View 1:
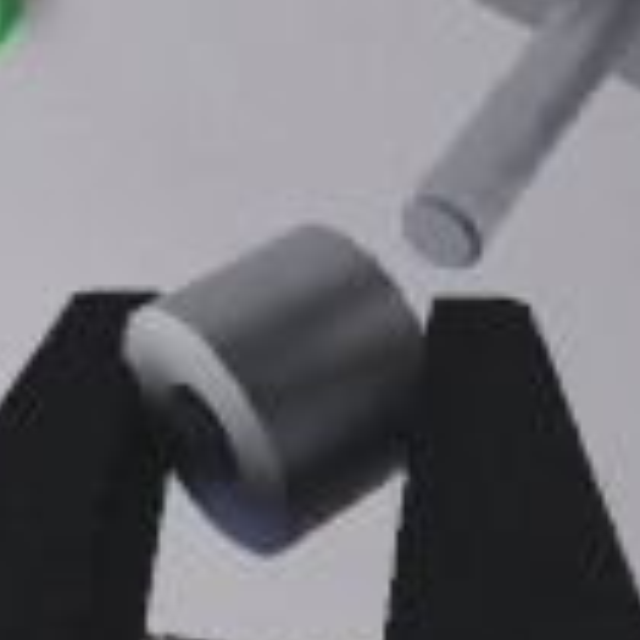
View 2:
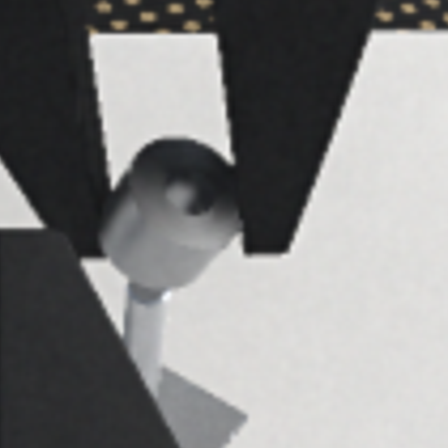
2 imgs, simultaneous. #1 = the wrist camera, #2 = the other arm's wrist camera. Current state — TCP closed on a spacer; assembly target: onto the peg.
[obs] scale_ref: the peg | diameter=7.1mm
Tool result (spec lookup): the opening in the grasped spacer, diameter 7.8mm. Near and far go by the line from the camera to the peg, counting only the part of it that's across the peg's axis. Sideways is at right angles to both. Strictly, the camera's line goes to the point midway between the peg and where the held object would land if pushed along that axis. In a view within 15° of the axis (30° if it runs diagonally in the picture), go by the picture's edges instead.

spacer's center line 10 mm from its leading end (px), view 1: (248, 408)
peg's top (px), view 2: (149, 286)
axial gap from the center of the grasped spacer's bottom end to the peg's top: 11.9 mm
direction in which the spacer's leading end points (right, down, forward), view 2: [-0.25, 0.53, 0.81]
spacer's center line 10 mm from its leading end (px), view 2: (179, 204)
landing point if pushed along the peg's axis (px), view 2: (149, 286)
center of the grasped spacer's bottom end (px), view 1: (359, 342)
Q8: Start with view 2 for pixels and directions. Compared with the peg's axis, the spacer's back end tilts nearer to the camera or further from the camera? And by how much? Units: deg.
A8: 11° nearer
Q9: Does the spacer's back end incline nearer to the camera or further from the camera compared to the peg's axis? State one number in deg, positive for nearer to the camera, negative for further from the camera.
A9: 11
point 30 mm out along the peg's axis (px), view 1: (228, 530)
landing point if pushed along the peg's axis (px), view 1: (435, 236)
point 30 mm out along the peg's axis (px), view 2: (162, 149)
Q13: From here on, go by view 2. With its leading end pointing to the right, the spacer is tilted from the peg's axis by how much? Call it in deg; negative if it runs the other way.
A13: -18
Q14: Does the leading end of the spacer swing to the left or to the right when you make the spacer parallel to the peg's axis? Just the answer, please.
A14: right
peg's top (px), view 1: (436, 237)
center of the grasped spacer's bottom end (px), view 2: (154, 236)
